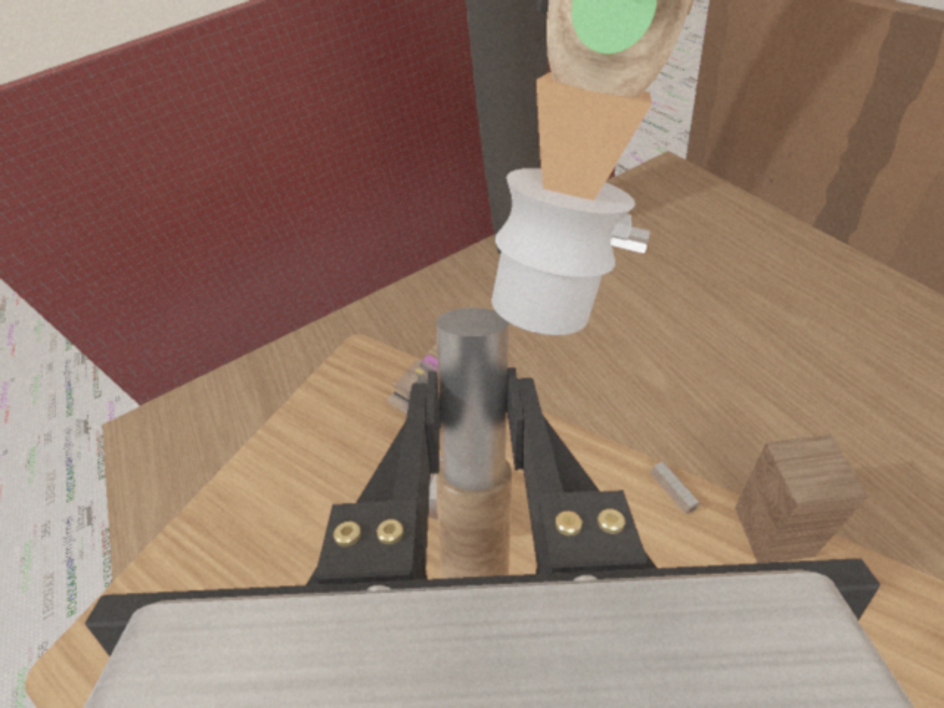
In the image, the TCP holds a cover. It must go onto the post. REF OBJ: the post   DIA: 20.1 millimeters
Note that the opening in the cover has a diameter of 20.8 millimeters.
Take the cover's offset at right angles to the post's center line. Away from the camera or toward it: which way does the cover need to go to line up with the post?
toward
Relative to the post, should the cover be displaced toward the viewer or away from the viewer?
Toward the viewer
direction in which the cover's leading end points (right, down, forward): [-0.15, 0.82, 0.55]
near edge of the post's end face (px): (470, 336)
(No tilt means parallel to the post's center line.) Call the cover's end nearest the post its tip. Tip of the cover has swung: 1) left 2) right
1
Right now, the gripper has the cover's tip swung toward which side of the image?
Left
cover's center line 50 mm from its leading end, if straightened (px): (550, 109)
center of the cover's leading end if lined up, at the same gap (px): (472, 311)
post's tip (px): (472, 321)
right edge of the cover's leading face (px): (587, 317)
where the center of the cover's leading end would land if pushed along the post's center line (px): (539, 318)
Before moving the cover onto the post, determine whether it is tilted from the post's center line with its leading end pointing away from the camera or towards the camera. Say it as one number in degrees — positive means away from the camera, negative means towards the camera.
7
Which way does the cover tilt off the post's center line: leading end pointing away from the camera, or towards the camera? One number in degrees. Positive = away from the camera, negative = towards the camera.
7
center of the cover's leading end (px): (539, 309)
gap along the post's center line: 2.8 mm
